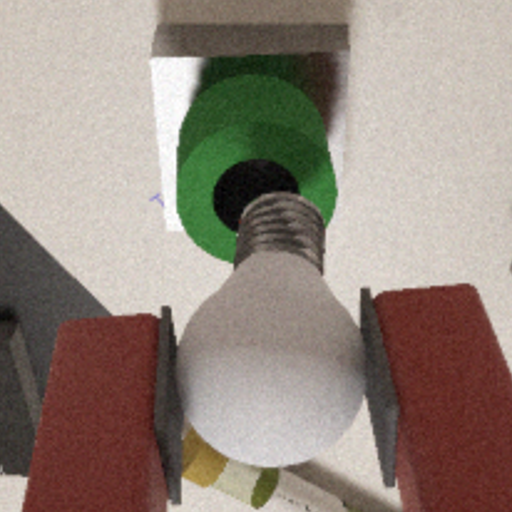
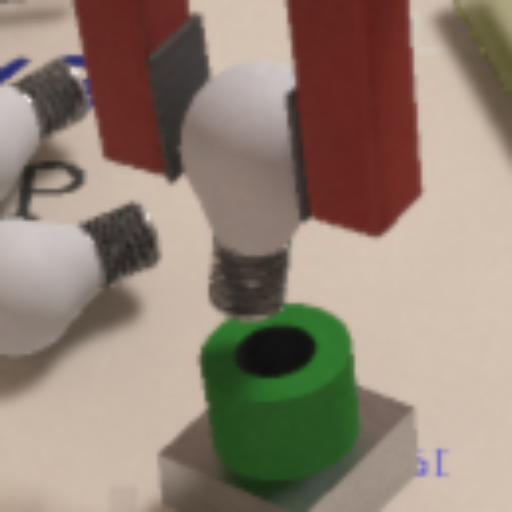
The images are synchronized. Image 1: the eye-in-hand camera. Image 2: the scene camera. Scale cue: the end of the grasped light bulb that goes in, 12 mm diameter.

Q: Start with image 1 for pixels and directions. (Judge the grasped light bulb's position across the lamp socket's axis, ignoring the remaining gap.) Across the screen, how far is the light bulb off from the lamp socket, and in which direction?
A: 3 mm to the right
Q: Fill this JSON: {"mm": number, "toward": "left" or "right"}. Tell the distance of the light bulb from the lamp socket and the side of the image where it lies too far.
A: {"mm": 3, "toward": "right"}
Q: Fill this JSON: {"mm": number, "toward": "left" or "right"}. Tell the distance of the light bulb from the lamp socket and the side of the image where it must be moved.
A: {"mm": 3, "toward": "left"}
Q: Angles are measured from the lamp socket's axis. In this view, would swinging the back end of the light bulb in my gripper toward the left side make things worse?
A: Yes
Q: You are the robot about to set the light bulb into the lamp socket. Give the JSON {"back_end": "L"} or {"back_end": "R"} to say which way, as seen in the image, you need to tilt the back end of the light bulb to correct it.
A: {"back_end": "R"}
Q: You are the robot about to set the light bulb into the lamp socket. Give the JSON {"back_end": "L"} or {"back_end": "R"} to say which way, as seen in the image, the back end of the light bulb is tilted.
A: {"back_end": "L"}
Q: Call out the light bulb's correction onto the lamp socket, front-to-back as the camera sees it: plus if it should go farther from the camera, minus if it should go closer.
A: +1 mm
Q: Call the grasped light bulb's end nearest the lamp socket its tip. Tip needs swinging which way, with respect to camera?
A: Away from the camera.
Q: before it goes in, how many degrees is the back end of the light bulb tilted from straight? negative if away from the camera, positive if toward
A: -8°
